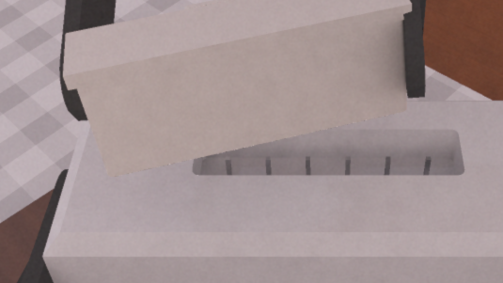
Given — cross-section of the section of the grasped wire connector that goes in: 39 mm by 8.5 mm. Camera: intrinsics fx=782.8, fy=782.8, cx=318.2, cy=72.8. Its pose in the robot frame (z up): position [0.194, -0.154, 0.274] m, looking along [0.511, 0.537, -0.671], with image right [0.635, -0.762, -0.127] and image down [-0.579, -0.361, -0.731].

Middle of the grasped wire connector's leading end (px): (256,124)
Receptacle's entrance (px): (328,151)
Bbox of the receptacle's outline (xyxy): [191, 129, 465, 175]
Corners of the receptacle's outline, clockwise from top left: (198,129), (457,129), (465,175), (191,175)
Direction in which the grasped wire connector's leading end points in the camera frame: [0.10, 0.80, 0.60]
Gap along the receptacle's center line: 1.25 cm
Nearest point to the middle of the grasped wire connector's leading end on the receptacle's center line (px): (328,91)
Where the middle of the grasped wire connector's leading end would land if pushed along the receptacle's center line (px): (261,184)

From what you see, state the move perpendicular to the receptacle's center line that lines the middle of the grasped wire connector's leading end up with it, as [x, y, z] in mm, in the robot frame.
[10.8, -3.3, -1.1]

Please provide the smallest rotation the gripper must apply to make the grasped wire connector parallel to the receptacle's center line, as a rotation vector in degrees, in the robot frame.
[8, -1, -1]

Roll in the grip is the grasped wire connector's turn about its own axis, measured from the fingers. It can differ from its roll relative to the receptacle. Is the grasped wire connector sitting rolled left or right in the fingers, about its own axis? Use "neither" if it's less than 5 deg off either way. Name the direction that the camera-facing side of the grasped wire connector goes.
Right

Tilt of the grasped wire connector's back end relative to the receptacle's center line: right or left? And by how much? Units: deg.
5 deg left

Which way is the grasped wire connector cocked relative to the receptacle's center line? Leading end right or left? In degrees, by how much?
5 deg right

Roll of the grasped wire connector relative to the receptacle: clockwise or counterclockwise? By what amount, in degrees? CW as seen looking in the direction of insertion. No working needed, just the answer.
13 deg counterclockwise

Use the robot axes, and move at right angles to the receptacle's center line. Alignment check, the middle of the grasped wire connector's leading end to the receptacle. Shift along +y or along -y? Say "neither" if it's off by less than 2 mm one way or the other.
-y

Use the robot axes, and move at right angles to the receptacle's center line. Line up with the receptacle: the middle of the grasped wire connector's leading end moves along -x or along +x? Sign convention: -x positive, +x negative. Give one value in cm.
-1.08

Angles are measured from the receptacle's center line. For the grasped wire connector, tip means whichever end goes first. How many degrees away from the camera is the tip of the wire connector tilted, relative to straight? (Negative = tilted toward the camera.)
-7°

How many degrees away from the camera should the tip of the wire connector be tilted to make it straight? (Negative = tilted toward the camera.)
7°

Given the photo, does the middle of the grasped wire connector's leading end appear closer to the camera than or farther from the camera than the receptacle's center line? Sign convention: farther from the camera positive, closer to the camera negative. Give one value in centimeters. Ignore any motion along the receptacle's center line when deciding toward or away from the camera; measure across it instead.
-0.57

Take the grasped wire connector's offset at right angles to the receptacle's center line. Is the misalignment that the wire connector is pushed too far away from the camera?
No
